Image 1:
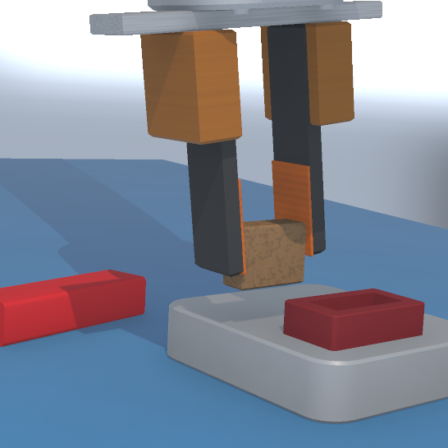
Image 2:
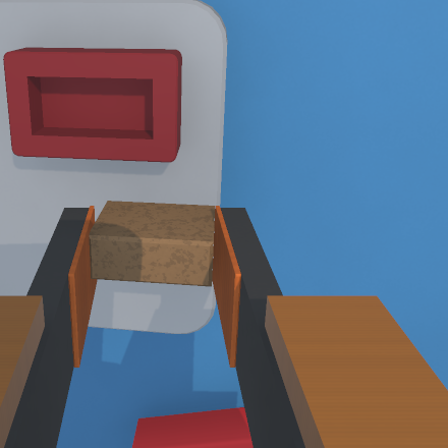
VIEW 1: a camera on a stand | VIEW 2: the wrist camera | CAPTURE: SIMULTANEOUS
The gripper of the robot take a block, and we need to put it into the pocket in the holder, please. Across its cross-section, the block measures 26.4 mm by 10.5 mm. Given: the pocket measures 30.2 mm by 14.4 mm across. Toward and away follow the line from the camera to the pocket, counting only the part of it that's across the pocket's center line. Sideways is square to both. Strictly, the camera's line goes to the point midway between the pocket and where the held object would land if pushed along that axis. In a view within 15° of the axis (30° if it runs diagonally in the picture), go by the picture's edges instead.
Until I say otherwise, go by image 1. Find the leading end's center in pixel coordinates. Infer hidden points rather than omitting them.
(263, 284)
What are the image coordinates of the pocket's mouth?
(356, 301)
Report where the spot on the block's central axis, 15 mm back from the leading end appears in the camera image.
(265, 240)
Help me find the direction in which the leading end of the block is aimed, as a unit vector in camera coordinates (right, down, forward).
[-0.06, 0.99, 0.13]
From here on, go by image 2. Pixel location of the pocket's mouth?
(90, 108)
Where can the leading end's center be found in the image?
(160, 221)
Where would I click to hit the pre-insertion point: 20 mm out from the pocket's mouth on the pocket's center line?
(65, 127)
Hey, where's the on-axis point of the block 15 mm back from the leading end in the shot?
(153, 249)
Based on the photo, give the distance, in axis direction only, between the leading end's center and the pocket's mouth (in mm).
2.1
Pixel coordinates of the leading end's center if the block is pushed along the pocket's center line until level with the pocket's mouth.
(161, 218)
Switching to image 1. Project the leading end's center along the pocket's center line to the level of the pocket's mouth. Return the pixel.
(263, 290)
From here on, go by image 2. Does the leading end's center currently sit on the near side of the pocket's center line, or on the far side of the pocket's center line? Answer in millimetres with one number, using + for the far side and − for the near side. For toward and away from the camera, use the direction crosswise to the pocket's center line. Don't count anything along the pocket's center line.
14.8
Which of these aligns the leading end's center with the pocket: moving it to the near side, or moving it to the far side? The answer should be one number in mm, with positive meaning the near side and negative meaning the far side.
14.8
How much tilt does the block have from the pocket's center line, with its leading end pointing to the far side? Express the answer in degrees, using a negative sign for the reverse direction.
0
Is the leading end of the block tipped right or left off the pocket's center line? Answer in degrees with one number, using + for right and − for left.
-1
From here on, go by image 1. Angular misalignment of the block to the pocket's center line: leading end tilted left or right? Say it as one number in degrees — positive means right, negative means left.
0
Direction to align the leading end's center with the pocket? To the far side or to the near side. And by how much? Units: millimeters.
9.4 mm to the near side
